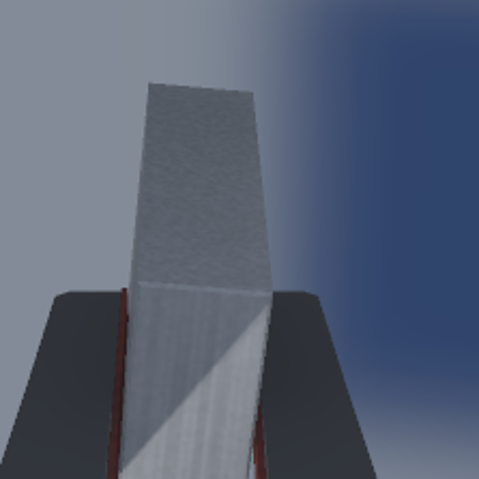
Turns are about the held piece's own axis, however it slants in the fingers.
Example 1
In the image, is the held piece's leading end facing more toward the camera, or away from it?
Away
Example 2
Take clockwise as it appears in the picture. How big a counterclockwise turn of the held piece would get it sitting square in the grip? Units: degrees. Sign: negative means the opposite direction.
6
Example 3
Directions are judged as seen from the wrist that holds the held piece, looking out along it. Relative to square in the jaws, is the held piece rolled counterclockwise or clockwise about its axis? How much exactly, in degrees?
Clockwise, 6°
